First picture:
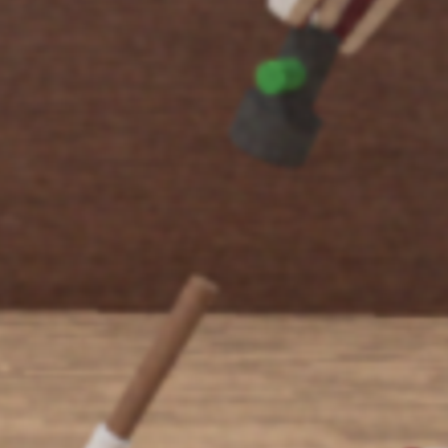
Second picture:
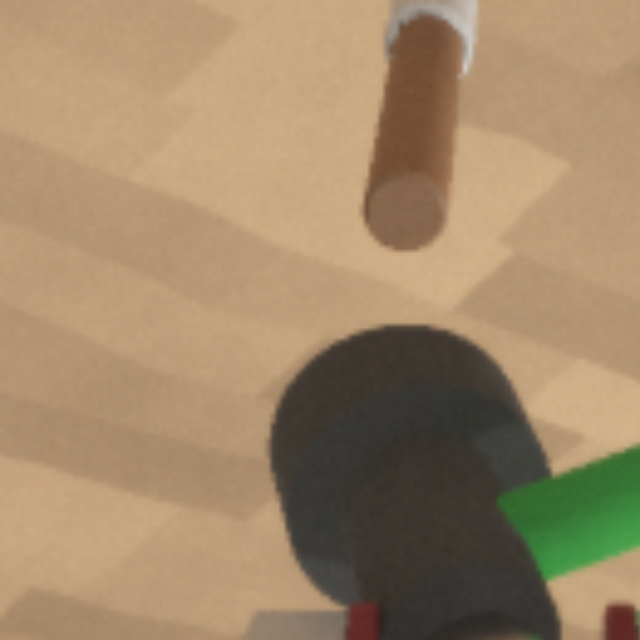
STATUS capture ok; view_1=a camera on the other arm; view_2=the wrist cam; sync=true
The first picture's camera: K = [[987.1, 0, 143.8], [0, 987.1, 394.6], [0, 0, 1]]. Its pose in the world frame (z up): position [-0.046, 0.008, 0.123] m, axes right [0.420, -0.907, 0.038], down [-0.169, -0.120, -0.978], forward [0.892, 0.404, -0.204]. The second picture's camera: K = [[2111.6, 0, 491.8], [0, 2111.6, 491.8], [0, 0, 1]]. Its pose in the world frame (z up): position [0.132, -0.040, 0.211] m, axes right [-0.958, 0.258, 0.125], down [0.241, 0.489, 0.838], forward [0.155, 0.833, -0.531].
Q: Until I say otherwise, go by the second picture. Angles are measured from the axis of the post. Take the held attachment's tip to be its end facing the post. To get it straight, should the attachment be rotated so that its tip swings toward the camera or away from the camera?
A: Toward the camera
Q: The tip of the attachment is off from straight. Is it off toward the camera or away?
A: away
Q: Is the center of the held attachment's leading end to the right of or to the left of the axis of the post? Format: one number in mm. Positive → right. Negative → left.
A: 1
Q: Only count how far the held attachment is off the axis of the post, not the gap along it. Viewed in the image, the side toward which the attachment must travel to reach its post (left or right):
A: Left
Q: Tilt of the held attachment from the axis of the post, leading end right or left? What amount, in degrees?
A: left, 12.6°
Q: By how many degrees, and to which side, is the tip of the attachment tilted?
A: 12.6° to the left
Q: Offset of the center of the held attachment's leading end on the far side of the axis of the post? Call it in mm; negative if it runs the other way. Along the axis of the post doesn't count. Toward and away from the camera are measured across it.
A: 3
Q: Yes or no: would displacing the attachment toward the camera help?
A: Yes
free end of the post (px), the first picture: (205, 282)
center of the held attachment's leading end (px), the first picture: (266, 148)
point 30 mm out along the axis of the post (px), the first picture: (277, 163)
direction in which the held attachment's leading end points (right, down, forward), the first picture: [-0.33, 0.77, 0.54]
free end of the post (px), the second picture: (405, 213)
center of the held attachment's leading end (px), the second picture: (396, 439)
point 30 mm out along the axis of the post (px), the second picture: (381, 383)
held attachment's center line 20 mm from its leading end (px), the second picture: (452, 592)
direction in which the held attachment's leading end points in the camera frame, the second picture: [-0.21, -0.48, 0.86]
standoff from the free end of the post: 31 mm
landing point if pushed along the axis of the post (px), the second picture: (418, 255)
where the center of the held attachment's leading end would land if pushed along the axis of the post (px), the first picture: (193, 273)
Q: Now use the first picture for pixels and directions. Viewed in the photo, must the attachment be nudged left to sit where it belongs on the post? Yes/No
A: No
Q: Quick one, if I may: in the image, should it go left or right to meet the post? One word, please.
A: right
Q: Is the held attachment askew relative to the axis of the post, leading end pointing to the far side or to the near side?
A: far side
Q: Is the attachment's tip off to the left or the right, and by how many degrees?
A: The right, 6.6°
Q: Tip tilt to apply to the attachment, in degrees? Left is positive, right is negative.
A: +6.6°
